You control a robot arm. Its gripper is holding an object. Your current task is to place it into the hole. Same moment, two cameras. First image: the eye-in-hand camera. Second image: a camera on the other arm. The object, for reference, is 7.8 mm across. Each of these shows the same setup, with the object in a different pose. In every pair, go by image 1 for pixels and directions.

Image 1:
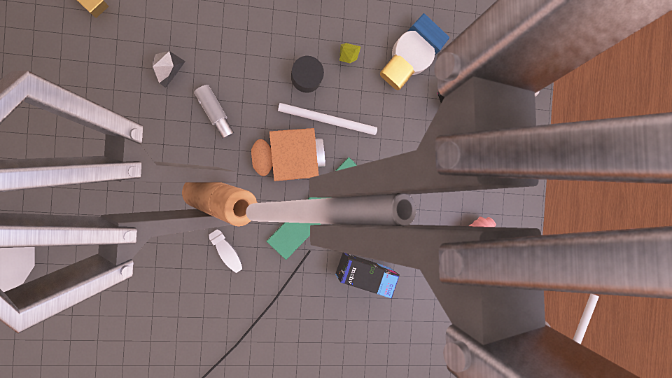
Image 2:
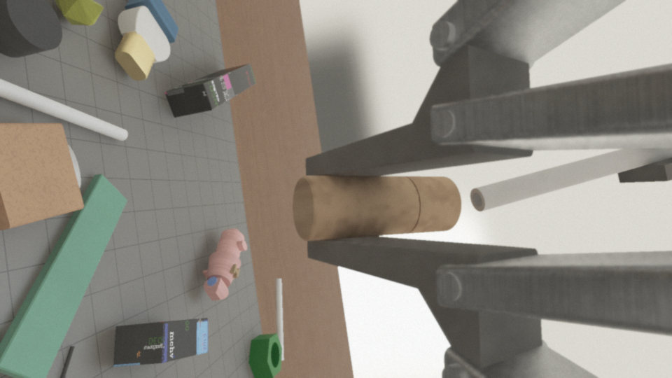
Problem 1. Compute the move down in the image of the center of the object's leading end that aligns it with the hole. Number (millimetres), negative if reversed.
0.4
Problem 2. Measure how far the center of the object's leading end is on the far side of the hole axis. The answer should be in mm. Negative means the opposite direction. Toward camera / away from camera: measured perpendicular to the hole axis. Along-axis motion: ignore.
-1.5
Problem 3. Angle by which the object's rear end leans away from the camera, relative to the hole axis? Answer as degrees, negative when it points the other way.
-15
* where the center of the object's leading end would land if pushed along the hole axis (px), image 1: (239, 206)
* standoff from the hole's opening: 12.7 mm

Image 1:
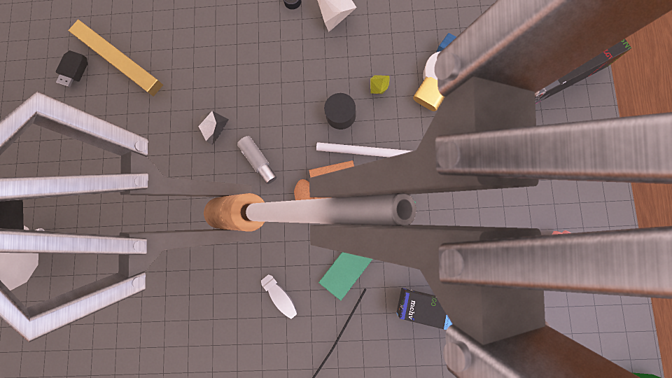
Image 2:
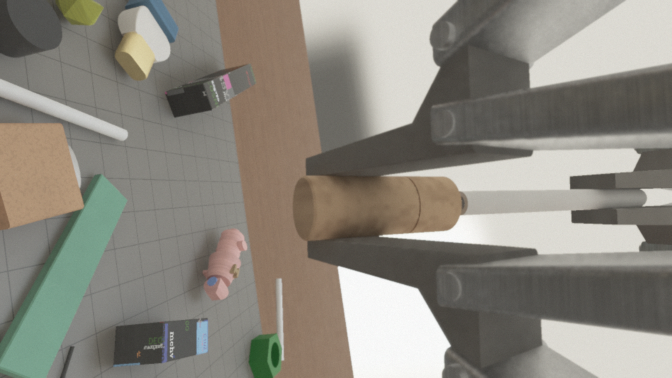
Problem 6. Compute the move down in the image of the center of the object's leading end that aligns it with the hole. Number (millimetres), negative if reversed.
0.0
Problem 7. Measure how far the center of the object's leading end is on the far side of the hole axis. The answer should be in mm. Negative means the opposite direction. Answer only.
-0.1
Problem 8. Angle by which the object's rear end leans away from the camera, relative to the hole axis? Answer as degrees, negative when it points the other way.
0
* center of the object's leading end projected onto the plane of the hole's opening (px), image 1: (249, 212)
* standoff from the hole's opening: 6.2 mm

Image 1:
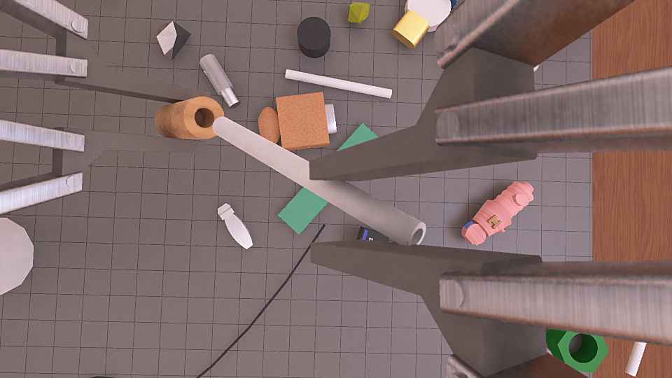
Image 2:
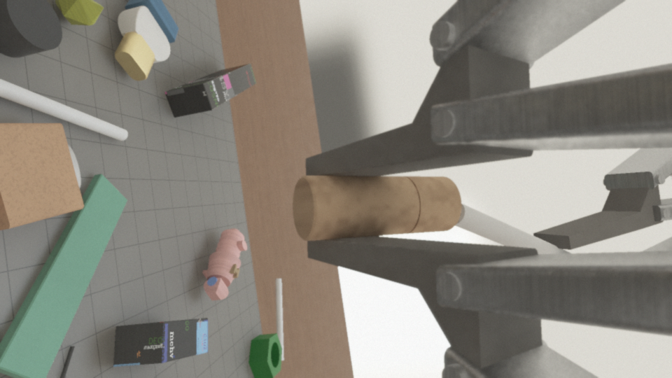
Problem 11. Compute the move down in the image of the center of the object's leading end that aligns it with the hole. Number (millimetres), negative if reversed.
-4.0
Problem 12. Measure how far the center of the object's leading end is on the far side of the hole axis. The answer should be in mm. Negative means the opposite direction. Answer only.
3.1
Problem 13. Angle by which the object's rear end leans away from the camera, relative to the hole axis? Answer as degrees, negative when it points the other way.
7
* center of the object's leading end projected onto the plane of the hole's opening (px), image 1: (214, 126)
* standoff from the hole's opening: 7.9 mm

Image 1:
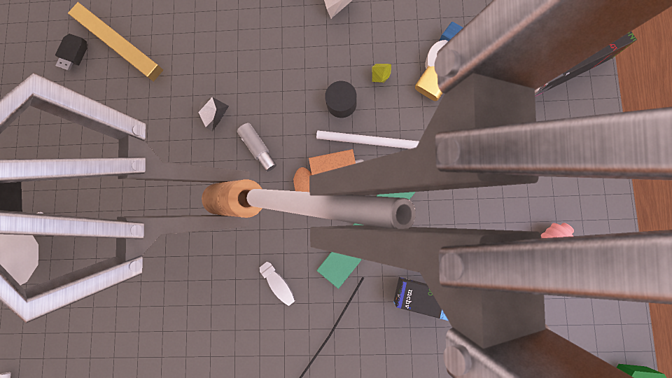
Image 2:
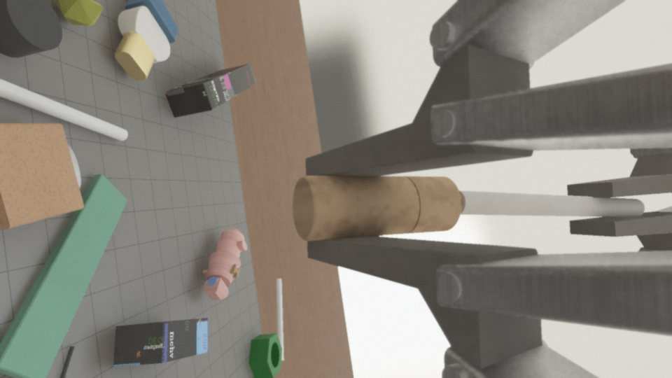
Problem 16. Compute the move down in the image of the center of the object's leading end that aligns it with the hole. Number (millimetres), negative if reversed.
0.3
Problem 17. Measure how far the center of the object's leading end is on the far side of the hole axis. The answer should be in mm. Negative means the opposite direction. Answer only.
1.3
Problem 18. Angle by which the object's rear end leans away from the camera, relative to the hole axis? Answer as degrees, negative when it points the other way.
0
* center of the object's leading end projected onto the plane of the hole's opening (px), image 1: (250, 197)
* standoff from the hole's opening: 6.6 mm
